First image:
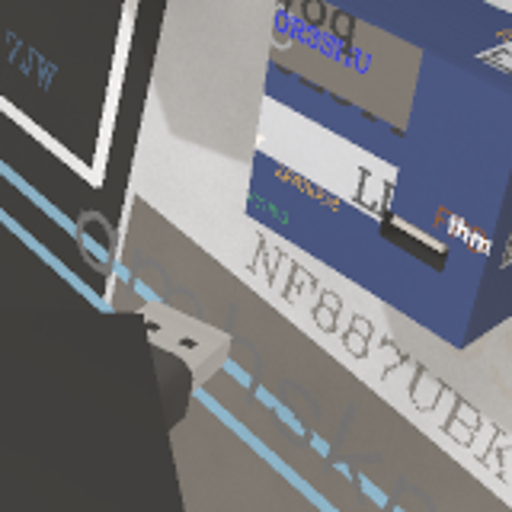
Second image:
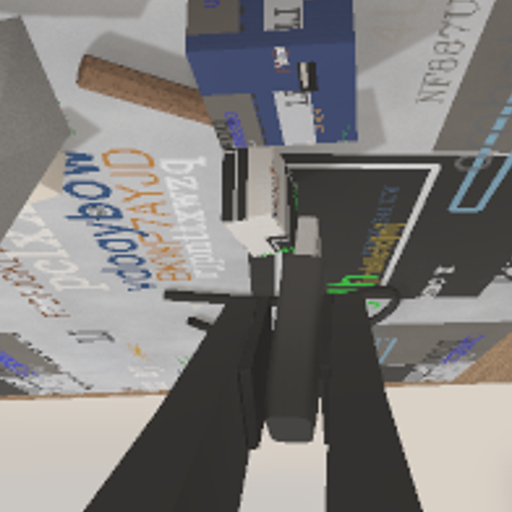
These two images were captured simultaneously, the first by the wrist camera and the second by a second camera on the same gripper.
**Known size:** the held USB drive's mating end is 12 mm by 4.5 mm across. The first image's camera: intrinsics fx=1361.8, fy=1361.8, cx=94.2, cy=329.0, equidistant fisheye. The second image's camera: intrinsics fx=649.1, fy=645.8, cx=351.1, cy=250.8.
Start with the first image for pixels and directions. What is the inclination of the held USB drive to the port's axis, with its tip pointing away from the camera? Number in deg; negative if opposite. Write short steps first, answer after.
If it were straight, the held USB drive would be seen about 53° from end-on
It's seen about 40° from end-on
Its rear end leans 53 - 40 = 13° toward the camera, so its tip points away from the camera
So: 13
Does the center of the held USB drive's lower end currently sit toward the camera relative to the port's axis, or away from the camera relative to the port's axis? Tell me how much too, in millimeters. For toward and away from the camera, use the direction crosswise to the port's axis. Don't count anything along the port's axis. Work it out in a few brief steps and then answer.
The first image: tip at (189, 330), port at (413, 240)
The second image: tip at (309, 232), port at (307, 77)
Let g be the gap along the axis, d the offset away from the first image's camera, and s the offset downward in the first image
s ≈ -3.7 mm
In the first image it looks 30.6 mm out along the axis: 0.68 g + 0.73 d + 0.01 s = 30.6
In the second image it looks -0.9 mm across the axis (right is positive): 0.81 d + 0.59 s = -0.9
Solving: g = 43.4 mm, d = 1.6 mm
So: away, 1.6 mm
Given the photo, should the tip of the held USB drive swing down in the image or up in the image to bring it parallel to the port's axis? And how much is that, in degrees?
down, 8 degrees
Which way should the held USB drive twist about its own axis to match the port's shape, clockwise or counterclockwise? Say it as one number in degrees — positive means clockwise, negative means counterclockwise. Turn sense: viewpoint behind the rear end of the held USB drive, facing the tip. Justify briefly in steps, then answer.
Across its tip, its midline runs from (149, 312) to (229, 349)
Matched to the port, that would run from (149, 312) to (229, 349)
So it's rolled about 0°
So: 0
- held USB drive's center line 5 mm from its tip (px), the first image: (169, 347)
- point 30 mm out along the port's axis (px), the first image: (279, 314)
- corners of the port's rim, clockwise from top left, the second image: (295, 62), (315, 61), (318, 91), (300, 92)
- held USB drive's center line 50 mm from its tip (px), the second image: (289, 429)
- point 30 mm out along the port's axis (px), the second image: (311, 176)
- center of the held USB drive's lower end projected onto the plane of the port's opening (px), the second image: (304, 86)
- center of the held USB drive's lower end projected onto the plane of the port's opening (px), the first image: (394, 222)
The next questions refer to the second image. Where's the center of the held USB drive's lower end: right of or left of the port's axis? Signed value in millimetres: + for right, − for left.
-0.9
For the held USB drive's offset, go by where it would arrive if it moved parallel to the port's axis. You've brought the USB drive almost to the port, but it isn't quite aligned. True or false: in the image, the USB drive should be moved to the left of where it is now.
False
